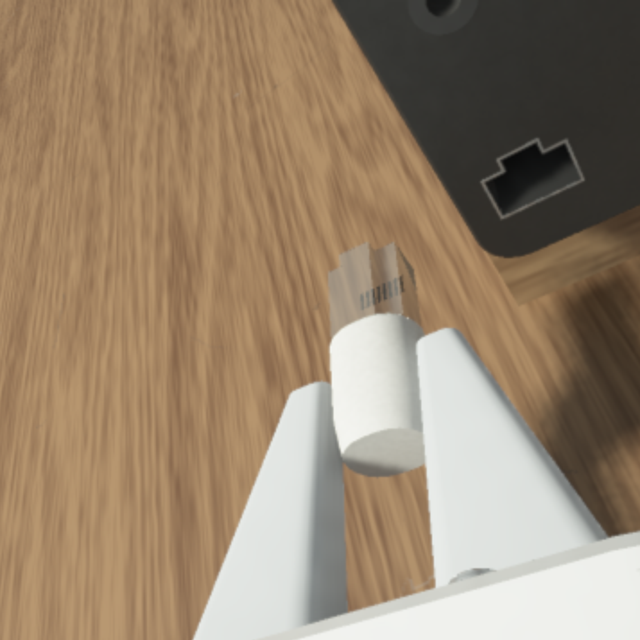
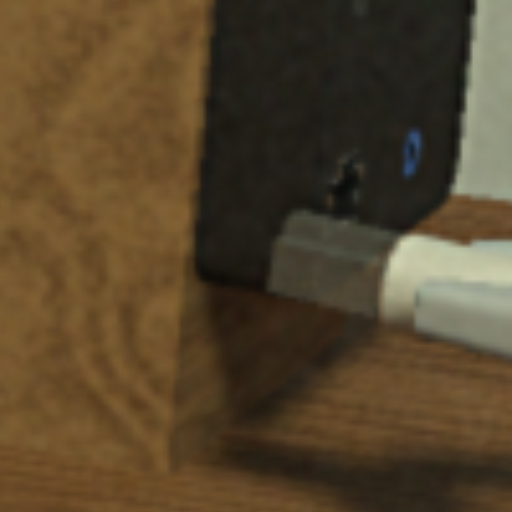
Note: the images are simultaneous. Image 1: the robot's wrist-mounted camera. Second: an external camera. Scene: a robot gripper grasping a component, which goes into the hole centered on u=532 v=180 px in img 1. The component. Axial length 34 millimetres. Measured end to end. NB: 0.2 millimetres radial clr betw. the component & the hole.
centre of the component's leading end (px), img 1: (370, 269)
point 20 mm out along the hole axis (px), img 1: (560, 274)
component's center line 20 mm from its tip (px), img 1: (380, 369)
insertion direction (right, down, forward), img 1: [-0.03, -0.79, 0.62]
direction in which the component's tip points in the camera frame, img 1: [-0.05, -0.82, 0.58]
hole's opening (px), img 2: (342, 200)
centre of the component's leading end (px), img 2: (285, 255)
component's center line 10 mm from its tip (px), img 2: (359, 273)
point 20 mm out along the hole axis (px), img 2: (485, 226)
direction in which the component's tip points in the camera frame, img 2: [-0.92, -0.22, 0.32]
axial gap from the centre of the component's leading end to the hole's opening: 1.6 mm
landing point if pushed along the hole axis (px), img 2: (274, 253)
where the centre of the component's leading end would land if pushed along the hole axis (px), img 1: (370, 262)
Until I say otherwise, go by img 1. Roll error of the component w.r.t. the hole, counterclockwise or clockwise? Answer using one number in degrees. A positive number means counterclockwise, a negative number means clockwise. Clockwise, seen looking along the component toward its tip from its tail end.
-0.8
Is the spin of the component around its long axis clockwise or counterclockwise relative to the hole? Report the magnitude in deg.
0.8 degrees clockwise
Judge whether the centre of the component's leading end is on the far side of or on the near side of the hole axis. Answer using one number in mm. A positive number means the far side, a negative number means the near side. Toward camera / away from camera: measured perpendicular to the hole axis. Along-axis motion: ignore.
8.6
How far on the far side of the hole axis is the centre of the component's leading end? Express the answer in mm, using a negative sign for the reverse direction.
8.6
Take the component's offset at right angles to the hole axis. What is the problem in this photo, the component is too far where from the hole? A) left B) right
A
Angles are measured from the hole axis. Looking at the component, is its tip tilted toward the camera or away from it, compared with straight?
toward
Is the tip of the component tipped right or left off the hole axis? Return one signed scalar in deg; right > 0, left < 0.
-0.1
